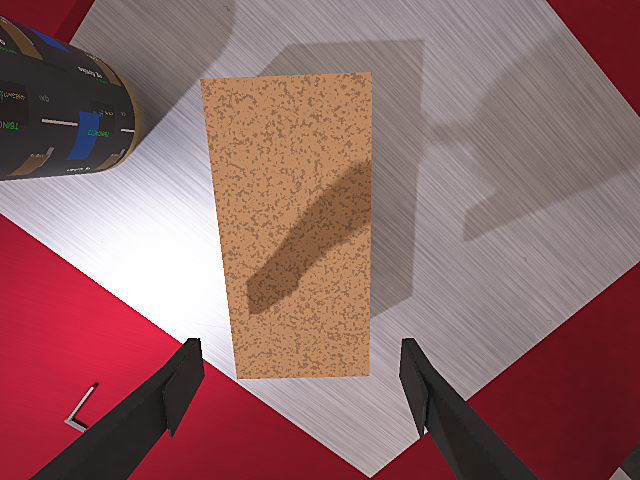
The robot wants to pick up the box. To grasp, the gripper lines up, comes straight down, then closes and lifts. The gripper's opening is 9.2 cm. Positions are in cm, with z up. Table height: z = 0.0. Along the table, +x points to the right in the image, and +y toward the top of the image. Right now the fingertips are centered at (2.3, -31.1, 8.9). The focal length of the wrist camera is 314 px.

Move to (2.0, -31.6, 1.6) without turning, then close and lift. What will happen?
It's held firmly, and lifts cleanly.

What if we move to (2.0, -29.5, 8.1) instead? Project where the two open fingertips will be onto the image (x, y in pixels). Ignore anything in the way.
(198, 316) and (391, 317)

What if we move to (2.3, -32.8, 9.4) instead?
(202, 395) and (400, 396)

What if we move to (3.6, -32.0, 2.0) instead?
(259, 304) and (393, 304)

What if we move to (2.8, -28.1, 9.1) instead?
(204, 300) and (416, 300)

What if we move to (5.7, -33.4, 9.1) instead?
(276, 400) and (469, 401)

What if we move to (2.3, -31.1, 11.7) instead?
(175, 403) and (418, 404)

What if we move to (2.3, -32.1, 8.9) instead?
(204, 374) and (398, 374)

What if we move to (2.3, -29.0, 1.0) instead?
(241, 258) and (374, 258)
